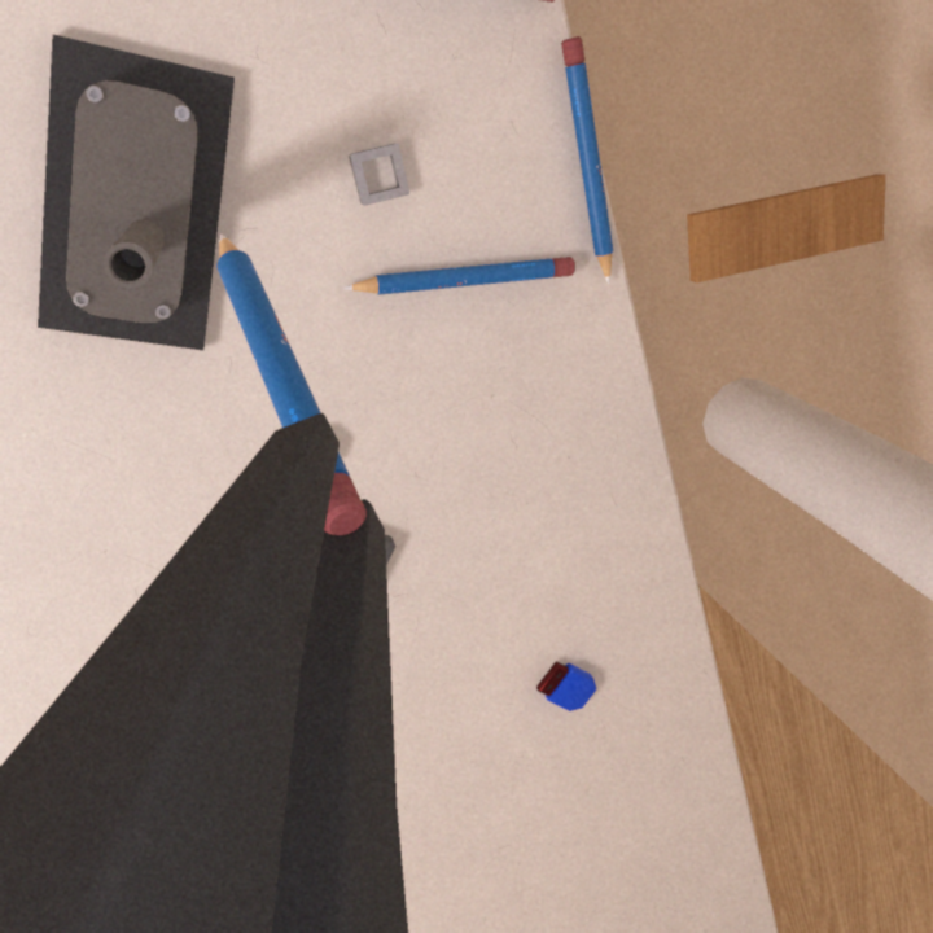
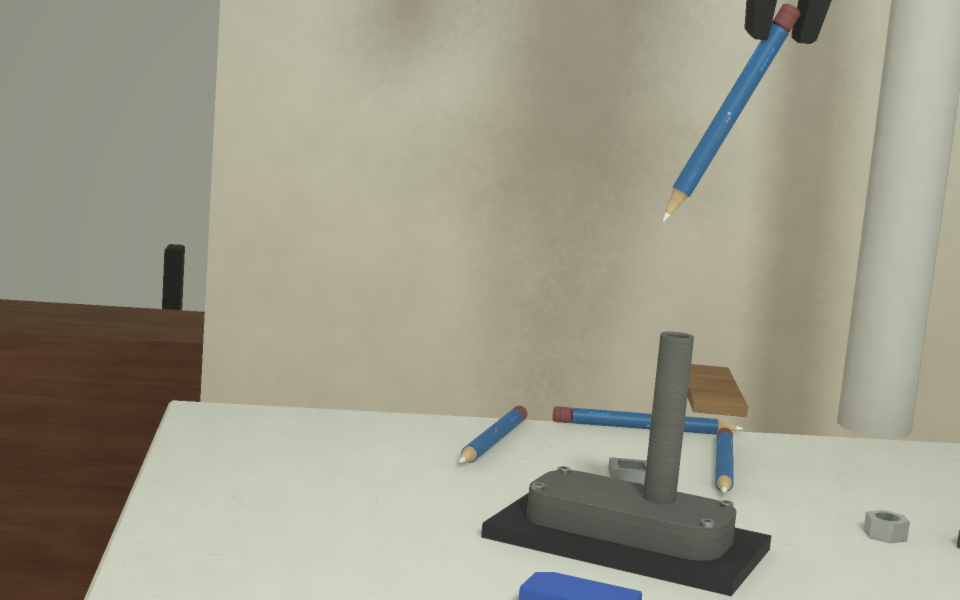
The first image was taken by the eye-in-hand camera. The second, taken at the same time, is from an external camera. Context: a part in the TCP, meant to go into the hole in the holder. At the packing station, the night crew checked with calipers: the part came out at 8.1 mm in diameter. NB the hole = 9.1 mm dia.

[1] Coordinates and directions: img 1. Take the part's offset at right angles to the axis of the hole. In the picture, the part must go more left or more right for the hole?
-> More left
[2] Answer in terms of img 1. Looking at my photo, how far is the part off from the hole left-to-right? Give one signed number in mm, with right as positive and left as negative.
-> +26.7 mm
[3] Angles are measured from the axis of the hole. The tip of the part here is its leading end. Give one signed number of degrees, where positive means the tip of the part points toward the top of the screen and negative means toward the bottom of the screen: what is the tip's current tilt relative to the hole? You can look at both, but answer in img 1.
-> 24
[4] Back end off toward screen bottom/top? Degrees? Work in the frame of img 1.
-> Toward screen bottom, 24°
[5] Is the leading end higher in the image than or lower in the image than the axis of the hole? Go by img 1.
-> higher
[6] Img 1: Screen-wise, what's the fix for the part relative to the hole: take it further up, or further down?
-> Take it further down on the screen.
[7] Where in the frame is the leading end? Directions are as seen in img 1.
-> (221, 235)
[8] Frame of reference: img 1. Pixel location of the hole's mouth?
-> (128, 265)
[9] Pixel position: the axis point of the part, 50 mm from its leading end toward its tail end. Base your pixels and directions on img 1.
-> (275, 359)
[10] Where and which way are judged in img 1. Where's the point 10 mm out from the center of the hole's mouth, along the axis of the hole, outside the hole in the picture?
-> (125, 270)
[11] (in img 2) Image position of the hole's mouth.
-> (677, 335)
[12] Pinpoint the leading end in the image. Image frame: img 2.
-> (663, 220)
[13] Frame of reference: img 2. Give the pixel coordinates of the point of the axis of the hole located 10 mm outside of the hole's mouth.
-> (680, 309)
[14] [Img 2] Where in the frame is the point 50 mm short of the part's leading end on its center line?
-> (729, 112)
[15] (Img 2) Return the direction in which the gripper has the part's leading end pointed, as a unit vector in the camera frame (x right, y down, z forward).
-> [-0.51, 0.86, 0.08]
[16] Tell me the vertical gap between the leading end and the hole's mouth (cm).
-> 4.01 cm
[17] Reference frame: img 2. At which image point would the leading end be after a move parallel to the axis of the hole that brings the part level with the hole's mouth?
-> (653, 319)
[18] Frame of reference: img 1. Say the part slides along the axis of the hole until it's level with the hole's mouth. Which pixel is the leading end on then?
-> (220, 219)
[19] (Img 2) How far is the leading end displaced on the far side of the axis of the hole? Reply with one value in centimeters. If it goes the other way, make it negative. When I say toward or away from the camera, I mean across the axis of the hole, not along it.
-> +2.75
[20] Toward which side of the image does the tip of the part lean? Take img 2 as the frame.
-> Left
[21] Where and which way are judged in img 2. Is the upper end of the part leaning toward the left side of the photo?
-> No
